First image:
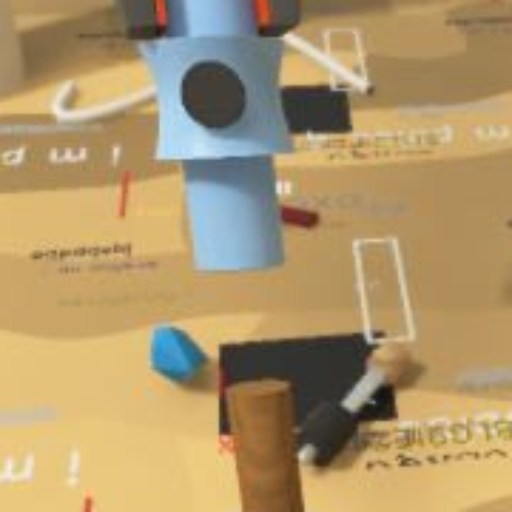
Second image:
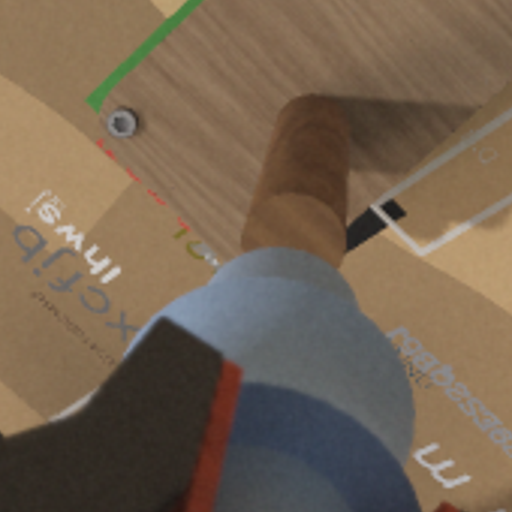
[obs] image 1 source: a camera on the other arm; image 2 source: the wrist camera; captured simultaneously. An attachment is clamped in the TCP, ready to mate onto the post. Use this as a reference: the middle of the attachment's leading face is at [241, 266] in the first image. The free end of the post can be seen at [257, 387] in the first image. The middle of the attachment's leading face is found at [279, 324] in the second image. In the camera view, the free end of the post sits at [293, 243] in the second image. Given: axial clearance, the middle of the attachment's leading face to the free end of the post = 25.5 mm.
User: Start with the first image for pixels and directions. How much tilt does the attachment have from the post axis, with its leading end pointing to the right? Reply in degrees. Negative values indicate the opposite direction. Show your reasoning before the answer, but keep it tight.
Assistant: Leading end at [241, 266]
30 mm back along its center line: [221, 108]
If it were straight, that would be at [221, 108]
The difference has a component of 0.0 px to the left
At about 5.29 px/mm, that's 0.0 / 5.29 = 0.0 mm
Its tail end leans asin(0.0 / 30) = 0° that way
So: 0

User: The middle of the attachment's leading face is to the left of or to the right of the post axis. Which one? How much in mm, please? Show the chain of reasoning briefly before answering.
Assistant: Leading end at [241, 266], post at [257, 387]
Gap along the axis ≈ 25.5 mm
Pushed straight on, it lands at [257, 387]
Its miss has a component of 0.1 px to the right
Scale that way ≈ 4.78 px/mm
Offset = 0.1 / 4.78 = 0.0 mm
So: 0.0 mm
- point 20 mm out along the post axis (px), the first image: [245, 293]
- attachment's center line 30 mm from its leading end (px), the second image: [254, 470]
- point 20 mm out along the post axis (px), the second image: [283, 303]
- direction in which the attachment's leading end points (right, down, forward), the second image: [0.00, -0.26, 0.97]
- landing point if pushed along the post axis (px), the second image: [292, 244]
